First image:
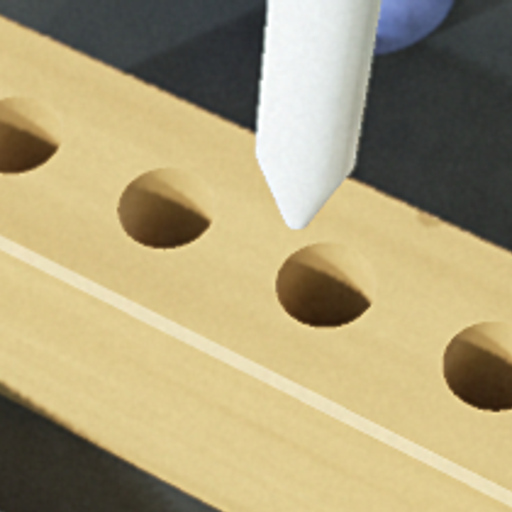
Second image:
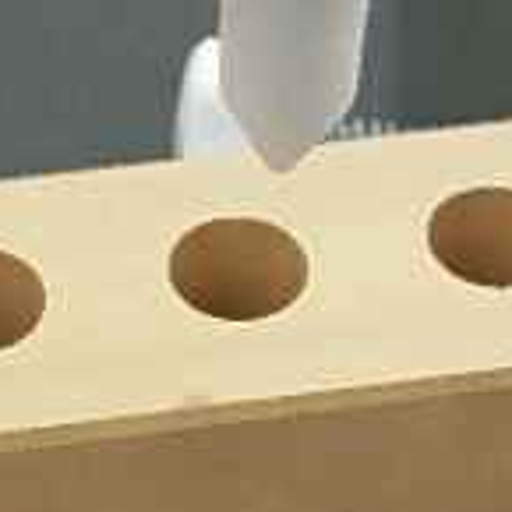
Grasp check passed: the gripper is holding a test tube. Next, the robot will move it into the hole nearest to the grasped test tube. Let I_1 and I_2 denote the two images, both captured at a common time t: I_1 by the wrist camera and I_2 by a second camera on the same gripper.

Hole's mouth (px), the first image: (326, 284)
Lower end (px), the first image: (297, 220)
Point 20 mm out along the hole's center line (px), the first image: (323, 146)
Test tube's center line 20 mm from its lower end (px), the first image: (321, 35)
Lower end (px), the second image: (280, 159)
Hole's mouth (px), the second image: (238, 268)
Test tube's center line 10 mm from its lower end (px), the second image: (289, 57)
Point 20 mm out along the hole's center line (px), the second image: (246, 25)
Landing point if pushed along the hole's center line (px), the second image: (275, 258)
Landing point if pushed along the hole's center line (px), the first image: (299, 276)
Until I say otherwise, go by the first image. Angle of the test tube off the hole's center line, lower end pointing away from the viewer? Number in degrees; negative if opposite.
-9
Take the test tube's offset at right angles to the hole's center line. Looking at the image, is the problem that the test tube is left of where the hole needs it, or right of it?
It's left of it.
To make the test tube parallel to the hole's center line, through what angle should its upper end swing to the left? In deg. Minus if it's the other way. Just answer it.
7
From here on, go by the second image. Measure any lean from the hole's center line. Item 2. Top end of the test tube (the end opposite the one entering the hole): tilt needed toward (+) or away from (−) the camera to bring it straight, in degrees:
-11°
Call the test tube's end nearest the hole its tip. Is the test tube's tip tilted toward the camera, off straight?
No.
